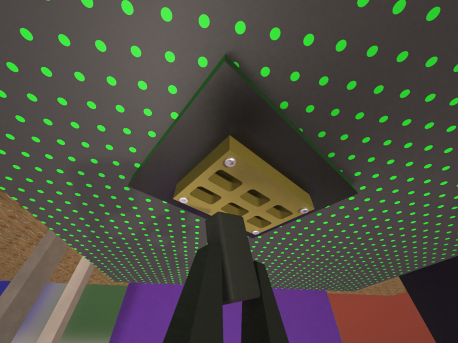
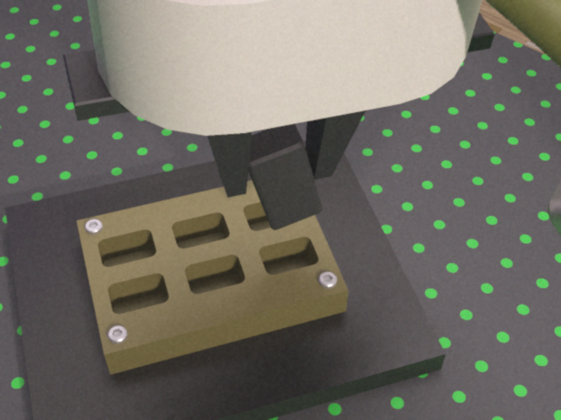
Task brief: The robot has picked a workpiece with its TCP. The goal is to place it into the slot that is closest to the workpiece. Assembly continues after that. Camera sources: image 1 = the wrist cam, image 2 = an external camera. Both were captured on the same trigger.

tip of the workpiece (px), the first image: (224, 217)
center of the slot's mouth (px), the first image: (225, 181)
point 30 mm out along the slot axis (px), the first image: (224, 227)
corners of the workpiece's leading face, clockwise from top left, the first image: (206, 219), (218, 211), (241, 216), (229, 222)
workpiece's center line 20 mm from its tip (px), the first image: (231, 259)
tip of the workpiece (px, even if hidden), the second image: (293, 209)
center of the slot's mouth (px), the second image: (288, 255)
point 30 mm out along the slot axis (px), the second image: (289, 199)
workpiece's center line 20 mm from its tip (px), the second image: (280, 173)
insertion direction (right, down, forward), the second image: [0.00, 0.64, 0.76]
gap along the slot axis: 25.4 mm
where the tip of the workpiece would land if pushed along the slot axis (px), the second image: (292, 256)
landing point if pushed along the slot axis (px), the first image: (225, 179)

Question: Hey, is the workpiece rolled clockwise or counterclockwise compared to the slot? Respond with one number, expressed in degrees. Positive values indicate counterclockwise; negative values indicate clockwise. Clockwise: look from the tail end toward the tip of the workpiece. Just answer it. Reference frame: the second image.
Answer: 0

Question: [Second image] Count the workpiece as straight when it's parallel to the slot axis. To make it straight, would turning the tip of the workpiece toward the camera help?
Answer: Yes

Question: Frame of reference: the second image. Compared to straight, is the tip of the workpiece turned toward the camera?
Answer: No

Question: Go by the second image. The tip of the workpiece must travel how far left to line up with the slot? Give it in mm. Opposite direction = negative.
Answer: 1.2

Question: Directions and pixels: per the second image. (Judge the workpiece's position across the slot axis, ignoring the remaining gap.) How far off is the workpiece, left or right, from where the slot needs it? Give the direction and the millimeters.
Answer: 1.2 mm right

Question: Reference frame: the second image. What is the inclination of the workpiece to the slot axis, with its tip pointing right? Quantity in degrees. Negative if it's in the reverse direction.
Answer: 12

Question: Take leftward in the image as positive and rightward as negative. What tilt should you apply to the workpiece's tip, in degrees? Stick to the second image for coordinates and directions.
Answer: 12°

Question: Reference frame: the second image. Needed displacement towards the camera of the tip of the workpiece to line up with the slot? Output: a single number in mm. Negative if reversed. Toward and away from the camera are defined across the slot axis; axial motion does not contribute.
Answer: -0.5

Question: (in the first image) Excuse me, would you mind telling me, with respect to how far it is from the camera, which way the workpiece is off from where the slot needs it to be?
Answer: Too near the camera

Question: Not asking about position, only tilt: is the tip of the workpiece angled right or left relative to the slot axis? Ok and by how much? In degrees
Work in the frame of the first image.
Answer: 10° left
